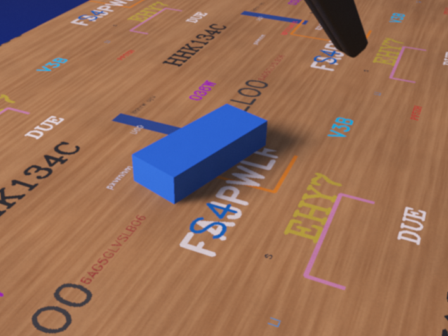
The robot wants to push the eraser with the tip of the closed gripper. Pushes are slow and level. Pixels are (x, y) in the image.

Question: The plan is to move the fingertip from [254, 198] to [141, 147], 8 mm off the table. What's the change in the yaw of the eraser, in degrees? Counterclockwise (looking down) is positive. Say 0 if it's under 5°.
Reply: -52
